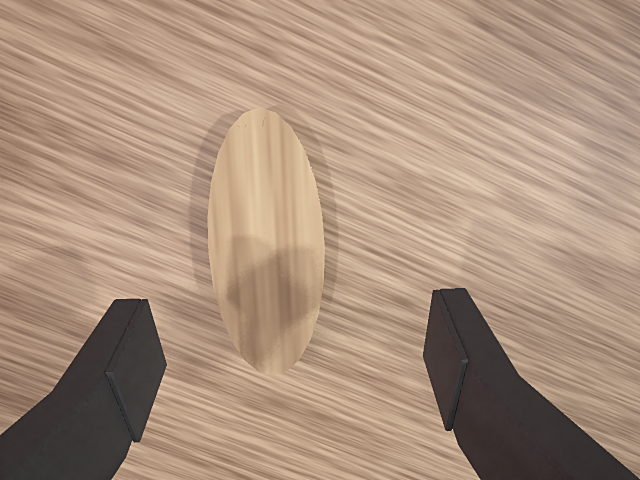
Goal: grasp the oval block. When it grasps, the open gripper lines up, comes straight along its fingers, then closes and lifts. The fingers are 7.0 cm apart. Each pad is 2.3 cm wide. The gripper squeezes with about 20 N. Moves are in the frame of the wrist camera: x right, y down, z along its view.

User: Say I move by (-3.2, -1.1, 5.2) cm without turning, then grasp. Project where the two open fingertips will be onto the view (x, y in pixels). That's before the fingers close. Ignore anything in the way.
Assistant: (125, 273) and (309, 267)

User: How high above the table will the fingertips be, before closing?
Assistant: 1.1 cm

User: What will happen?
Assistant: A finger hits the oval block on the way in.

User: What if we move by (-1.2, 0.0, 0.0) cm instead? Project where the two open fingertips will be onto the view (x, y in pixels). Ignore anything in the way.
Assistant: (113, 332) and (381, 323)

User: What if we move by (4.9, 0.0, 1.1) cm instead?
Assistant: (345, 324) and (588, 316)

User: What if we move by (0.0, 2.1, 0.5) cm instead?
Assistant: (165, 405) and (422, 396)

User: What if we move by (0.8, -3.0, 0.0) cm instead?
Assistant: (188, 215) and (456, 207)

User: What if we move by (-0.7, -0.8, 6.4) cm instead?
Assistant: (199, 280) and (370, 275)

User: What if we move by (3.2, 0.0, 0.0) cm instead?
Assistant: (281, 332) and (548, 324)
